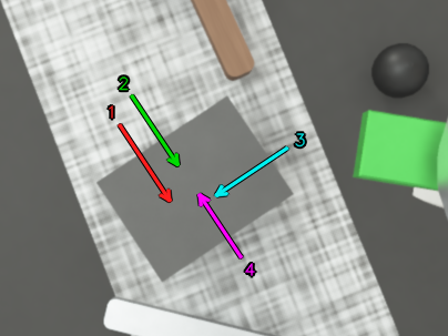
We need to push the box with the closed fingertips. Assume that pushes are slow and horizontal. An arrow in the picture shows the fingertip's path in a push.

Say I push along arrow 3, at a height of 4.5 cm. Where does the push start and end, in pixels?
From [286, 148] to [216, 195]

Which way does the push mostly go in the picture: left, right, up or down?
left

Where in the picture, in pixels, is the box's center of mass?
[193, 190]

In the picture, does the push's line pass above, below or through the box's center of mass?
Below it

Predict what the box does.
It slides, and turns clockwise by about 15° (seen from above).
